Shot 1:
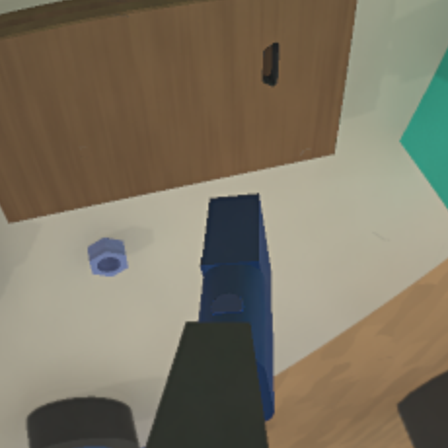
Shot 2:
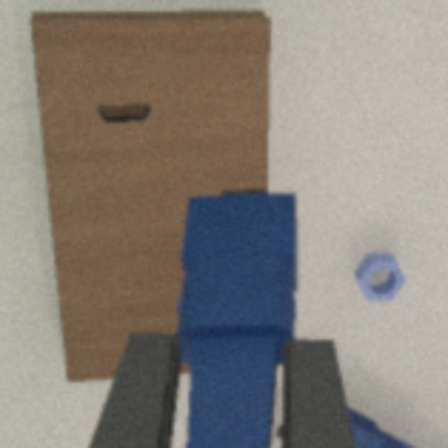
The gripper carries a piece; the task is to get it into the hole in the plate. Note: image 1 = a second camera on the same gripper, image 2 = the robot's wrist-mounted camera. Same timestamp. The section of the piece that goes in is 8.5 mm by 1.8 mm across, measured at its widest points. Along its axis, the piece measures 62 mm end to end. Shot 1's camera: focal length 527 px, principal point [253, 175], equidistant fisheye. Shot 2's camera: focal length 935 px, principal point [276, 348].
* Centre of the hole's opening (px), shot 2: [124, 113]
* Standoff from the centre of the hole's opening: 17.0 mm
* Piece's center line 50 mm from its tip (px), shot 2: [231, 405]
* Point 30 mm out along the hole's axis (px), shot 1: [335, 174]
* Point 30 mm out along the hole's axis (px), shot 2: [131, 163]
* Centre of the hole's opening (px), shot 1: [270, 65]
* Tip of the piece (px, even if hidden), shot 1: [243, 215]
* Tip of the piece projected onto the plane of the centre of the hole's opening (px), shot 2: [233, 163]
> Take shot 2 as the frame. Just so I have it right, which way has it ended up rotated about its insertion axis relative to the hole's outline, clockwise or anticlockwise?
Anticlockwise
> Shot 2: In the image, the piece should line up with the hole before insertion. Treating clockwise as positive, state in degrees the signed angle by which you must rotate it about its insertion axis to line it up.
+7°
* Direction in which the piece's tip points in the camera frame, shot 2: [0.02, -0.73, 0.68]
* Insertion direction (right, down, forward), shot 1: [-0.30, -0.68, 0.67]
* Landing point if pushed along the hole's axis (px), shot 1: [219, 156]
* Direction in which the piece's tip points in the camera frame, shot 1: [0.01, -0.57, 0.82]
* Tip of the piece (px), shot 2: [245, 192]
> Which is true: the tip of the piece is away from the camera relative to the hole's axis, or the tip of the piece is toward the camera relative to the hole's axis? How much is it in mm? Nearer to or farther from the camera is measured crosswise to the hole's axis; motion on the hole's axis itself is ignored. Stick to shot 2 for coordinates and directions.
Away, 15.4 mm
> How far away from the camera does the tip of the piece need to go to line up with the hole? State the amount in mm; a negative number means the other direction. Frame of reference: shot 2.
-15.4
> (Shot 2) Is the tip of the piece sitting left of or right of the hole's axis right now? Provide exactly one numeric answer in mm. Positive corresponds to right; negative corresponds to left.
17.2
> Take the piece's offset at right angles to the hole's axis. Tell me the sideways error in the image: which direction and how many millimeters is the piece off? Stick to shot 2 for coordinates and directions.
Right, 17.2 mm
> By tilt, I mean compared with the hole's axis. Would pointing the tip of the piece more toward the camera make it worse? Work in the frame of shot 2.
Yes
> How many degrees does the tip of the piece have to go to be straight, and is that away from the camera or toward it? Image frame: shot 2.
15°, away from the camera
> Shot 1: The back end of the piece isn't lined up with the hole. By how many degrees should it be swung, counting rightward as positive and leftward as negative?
+13°
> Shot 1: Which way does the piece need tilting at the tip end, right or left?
Left
